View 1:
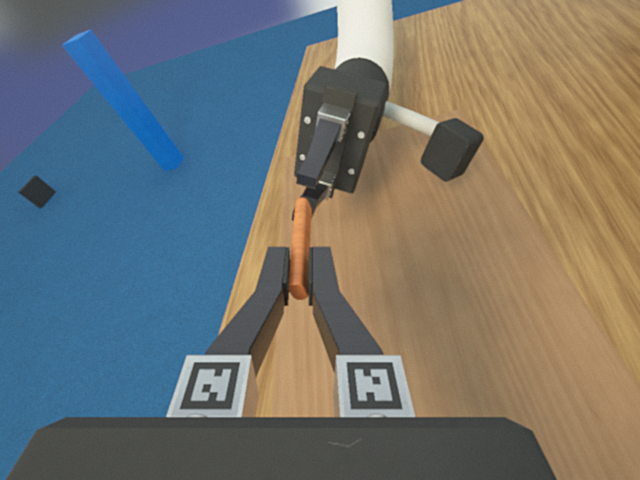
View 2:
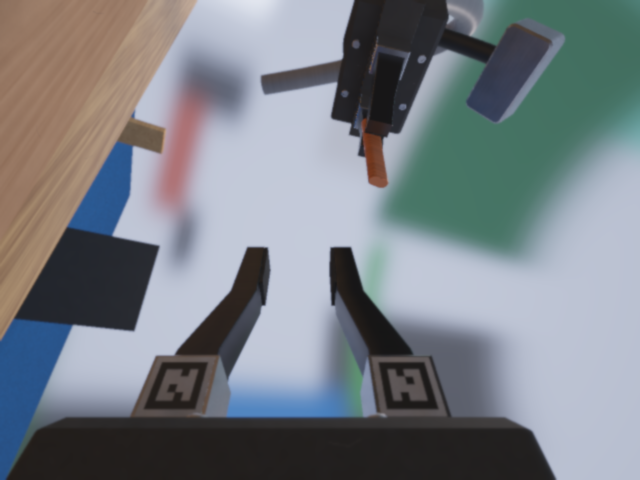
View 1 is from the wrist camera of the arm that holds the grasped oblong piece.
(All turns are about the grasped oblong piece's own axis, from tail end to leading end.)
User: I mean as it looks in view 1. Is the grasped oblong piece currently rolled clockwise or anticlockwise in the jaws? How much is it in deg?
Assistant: anticlockwise, 17 degrees
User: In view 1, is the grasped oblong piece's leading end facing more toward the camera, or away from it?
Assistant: away
